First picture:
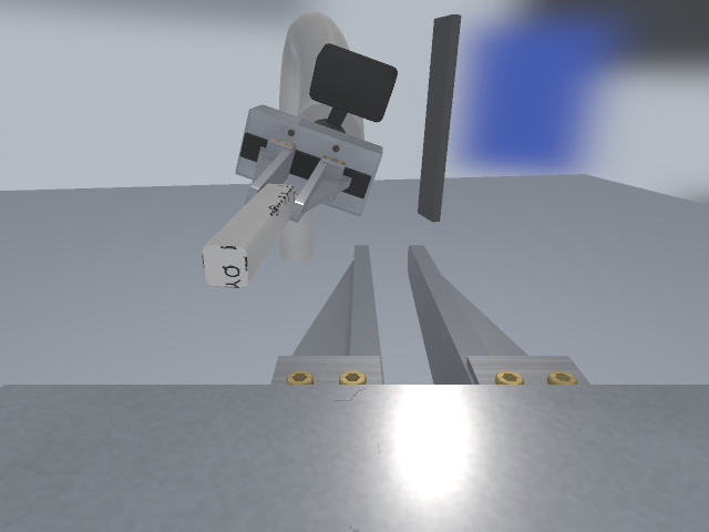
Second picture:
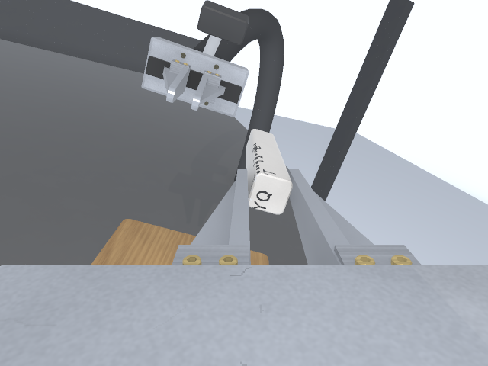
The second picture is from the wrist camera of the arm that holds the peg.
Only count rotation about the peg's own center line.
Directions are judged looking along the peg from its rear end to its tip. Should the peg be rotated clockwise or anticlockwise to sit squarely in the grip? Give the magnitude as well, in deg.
anticlockwise, 16.7 deg
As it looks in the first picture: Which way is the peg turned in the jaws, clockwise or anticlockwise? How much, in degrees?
anticlockwise, 16.7 deg
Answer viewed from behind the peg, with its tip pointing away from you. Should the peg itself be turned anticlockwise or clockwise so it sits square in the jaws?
anticlockwise
